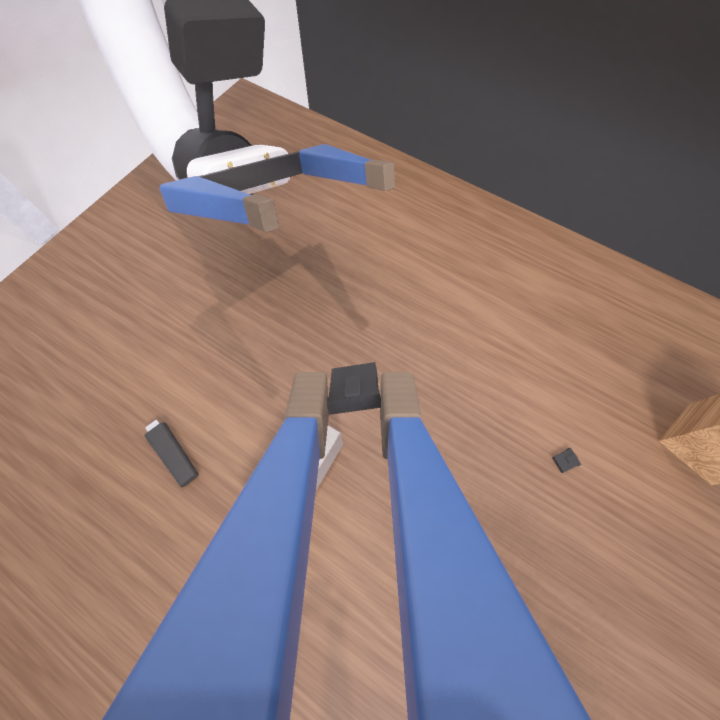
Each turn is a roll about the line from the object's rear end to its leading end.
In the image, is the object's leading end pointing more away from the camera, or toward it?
away
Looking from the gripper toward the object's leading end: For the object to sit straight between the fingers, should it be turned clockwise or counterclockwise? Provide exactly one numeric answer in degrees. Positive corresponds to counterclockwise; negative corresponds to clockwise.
-10
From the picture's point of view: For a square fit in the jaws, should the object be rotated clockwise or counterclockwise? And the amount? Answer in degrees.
10° clockwise
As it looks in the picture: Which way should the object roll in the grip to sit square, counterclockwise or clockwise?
clockwise
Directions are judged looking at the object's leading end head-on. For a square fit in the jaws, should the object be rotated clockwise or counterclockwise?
counterclockwise
